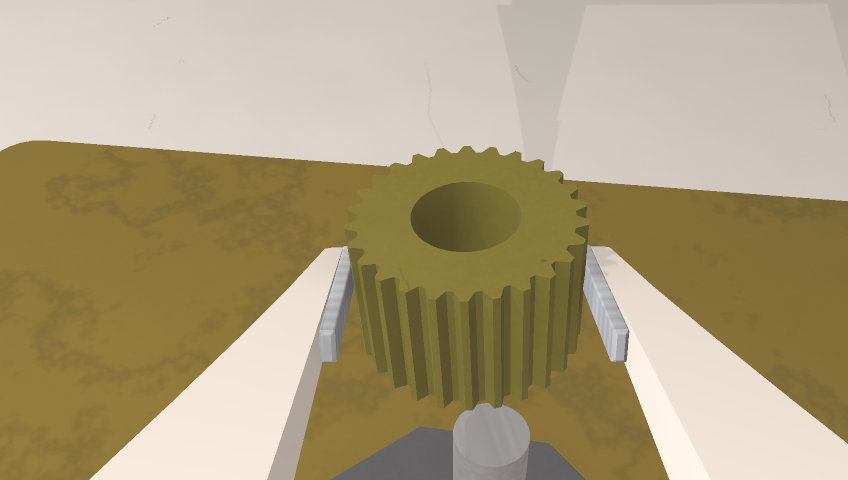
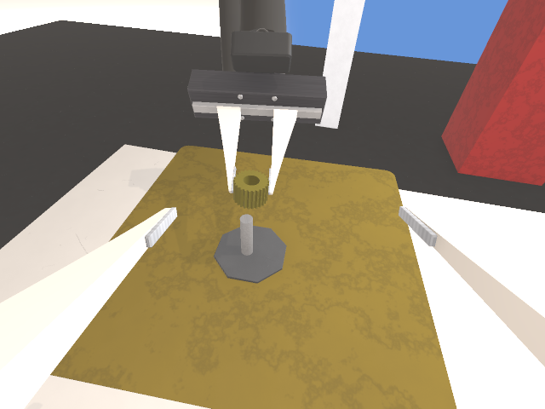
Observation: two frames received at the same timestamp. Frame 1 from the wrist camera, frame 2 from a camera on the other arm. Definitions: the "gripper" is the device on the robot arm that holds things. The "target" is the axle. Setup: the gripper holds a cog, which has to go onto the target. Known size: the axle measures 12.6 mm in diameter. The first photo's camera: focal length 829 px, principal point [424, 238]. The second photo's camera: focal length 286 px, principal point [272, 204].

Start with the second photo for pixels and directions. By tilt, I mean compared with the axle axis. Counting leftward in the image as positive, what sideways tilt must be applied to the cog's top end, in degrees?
3°
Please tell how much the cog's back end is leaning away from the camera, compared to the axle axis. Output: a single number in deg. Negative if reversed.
0
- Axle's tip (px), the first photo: [491, 433]
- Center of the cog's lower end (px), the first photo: [470, 322]
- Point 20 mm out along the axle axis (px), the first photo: [496, 352]
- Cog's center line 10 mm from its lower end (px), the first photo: [467, 271]
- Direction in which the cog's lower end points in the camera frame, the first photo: [0.06, 0.76, 0.65]
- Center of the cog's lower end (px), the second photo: [250, 197]
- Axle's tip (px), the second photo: [246, 218]
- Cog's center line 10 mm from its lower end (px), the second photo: [250, 189]
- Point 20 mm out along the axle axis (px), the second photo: [246, 203]
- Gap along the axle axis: 26.9 mm
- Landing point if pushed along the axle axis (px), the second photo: [250, 218]
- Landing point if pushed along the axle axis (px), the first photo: [467, 436]
